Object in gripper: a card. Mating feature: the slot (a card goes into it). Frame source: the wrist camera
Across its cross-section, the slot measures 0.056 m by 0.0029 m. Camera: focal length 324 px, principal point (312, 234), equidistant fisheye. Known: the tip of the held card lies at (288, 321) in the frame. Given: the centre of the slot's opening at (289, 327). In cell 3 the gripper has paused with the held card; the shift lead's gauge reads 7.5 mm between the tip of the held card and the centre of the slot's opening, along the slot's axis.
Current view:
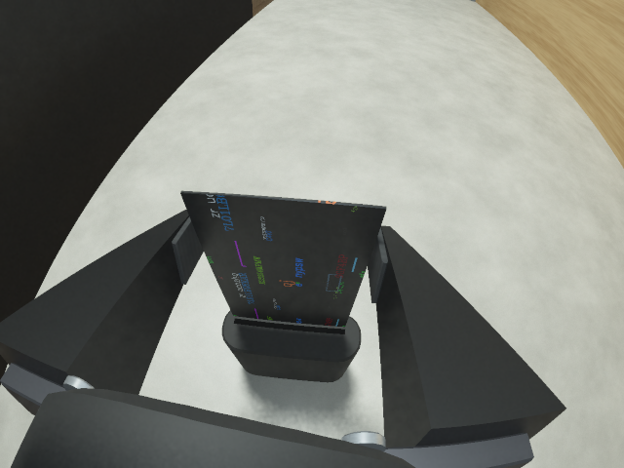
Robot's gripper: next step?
It's lined up and straight, so push it straight in.

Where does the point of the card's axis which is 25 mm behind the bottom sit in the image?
(286, 300)

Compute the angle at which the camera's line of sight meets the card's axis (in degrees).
21°

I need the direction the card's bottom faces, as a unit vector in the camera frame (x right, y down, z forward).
[-0.04, 0.59, 0.81]

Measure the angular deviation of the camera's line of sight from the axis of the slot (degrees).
20°

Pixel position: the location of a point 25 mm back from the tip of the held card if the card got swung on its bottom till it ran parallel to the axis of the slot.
(286, 300)

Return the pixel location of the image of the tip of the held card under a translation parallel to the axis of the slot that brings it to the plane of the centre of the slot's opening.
(289, 326)

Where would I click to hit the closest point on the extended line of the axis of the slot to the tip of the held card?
(288, 321)
